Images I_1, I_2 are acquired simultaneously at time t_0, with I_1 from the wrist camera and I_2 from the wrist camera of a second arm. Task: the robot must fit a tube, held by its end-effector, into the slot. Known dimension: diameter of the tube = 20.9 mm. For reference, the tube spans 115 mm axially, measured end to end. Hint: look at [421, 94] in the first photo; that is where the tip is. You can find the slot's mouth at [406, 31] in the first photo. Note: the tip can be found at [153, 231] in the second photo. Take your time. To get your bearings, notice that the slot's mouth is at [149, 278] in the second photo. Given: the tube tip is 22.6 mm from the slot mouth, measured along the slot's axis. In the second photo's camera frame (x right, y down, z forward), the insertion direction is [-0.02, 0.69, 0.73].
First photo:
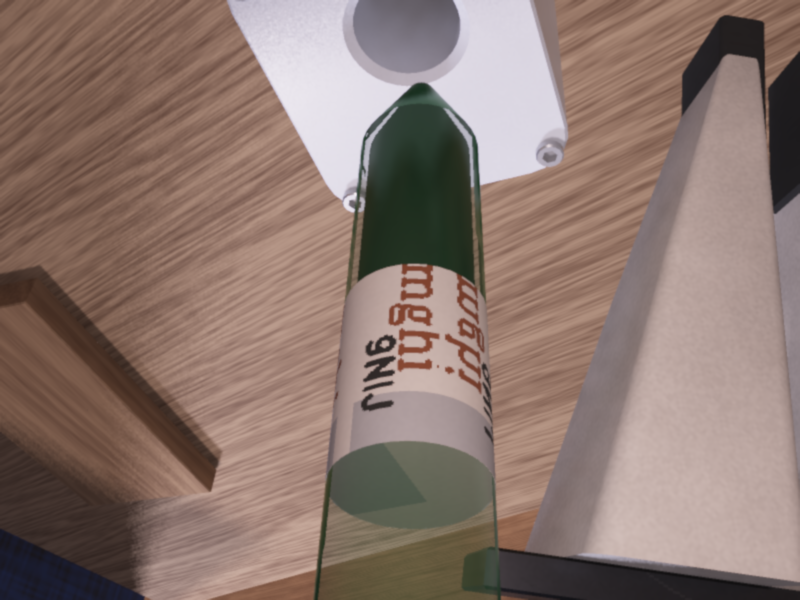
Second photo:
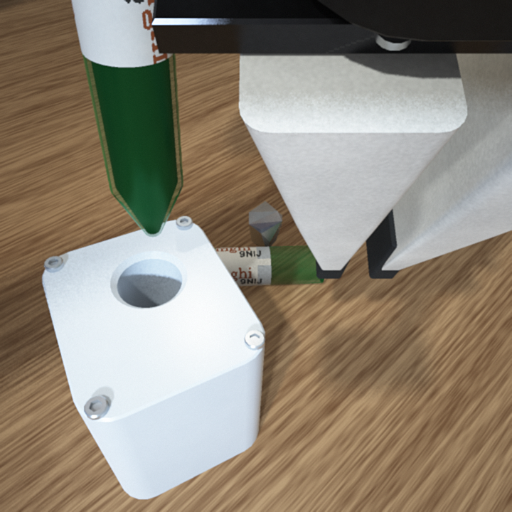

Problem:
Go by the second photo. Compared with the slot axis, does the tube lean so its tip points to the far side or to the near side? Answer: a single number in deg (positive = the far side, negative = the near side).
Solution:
-0.5
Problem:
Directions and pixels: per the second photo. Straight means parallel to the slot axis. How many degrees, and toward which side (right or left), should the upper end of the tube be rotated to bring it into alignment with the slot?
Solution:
2.3° to the left
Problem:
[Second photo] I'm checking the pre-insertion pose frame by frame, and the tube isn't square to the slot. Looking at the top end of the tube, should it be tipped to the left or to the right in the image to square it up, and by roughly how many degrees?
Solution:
To the left, about 2.3°
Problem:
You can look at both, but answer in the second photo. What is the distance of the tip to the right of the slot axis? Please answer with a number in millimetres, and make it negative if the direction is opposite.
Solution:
4
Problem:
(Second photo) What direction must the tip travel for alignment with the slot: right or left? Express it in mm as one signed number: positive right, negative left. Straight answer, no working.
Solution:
-4
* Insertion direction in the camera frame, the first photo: [0.07, -0.75, 0.66]
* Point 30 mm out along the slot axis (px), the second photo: [135, 214]
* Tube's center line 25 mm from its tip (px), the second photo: [144, 165]
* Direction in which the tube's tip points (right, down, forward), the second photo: [-0.06, 0.70, 0.71]
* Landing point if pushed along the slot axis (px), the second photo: [162, 277]
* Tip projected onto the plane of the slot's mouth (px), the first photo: [427, 32]
